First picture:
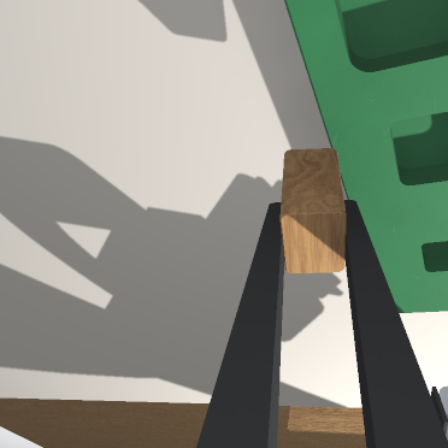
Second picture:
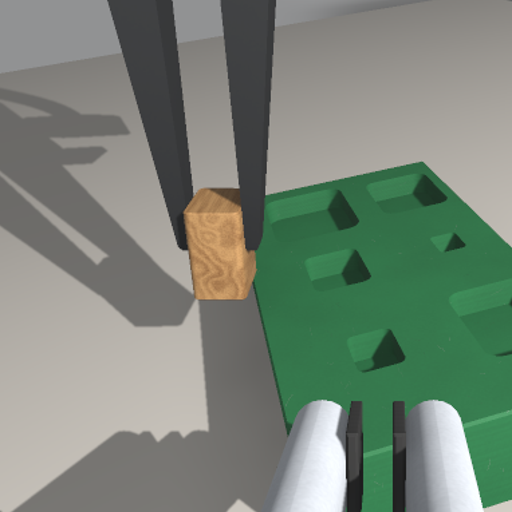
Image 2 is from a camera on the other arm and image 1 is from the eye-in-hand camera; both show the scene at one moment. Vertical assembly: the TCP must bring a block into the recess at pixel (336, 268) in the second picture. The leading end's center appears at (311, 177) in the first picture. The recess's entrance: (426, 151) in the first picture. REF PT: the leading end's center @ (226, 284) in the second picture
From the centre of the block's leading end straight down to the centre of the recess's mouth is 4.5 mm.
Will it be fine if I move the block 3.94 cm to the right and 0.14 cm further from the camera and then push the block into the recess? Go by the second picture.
No. Swing the block's back end 8 deg to the left, pivoting on its leading end. Roll it 15 deg anticlockwise, as seen from its back end. Then make that move, and slide it straight in.
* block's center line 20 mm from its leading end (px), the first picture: (313, 217)
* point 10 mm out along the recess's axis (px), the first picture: (430, 170)
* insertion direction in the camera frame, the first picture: [0.12, -0.63, 0.77]
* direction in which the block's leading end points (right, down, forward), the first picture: [-0.01, -0.59, 0.81]
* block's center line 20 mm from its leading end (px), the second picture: (221, 231)
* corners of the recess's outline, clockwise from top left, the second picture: (302, 259), (355, 247), (373, 279), (315, 293)
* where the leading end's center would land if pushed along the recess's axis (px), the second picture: (229, 294)
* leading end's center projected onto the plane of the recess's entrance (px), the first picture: (313, 169)
